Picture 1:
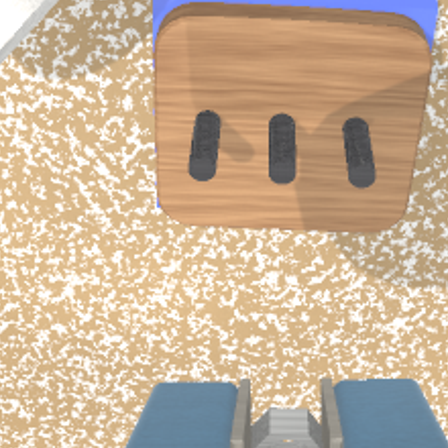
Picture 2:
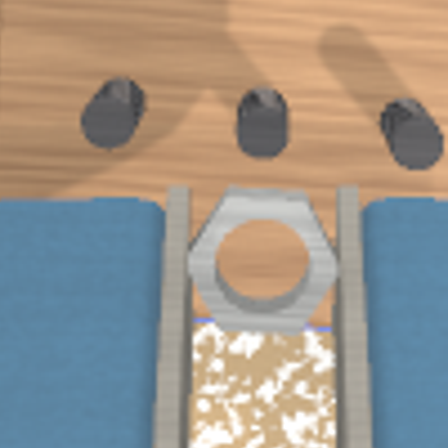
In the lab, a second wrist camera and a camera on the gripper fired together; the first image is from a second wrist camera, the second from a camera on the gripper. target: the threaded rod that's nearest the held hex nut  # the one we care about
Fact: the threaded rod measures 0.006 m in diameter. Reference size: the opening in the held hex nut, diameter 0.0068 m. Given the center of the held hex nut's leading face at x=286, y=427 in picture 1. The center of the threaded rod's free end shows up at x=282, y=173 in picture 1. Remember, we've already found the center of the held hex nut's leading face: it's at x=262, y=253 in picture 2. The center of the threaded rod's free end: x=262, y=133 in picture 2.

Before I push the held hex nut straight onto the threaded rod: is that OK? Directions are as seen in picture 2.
Yes. It's lined up and straight, so guide it straight on.
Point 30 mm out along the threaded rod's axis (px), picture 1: x=284, y=267
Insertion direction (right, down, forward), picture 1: [-0.03, -0.66, 0.75]
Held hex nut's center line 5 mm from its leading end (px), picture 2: x=262, y=266
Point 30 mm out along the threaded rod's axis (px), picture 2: x=262, y=175
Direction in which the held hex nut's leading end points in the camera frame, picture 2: [0.00, -0.21, 0.98]
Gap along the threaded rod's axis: 67 mm
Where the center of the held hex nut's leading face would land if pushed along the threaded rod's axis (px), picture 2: x=262, y=134
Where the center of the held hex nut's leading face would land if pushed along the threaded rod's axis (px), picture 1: x=282, y=173
